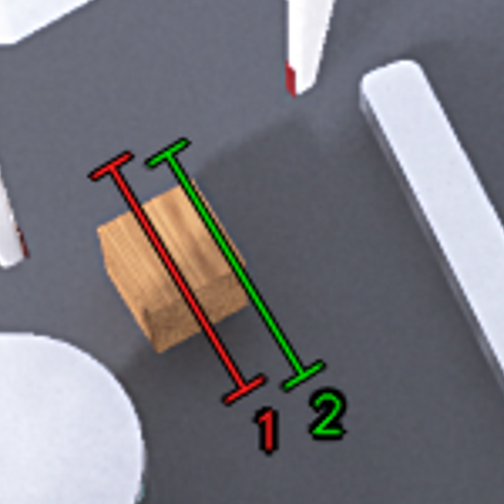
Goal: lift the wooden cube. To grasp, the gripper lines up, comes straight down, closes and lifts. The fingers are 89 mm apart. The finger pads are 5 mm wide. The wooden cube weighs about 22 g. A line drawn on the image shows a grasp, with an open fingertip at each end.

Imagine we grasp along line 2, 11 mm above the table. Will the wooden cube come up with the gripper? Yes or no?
No
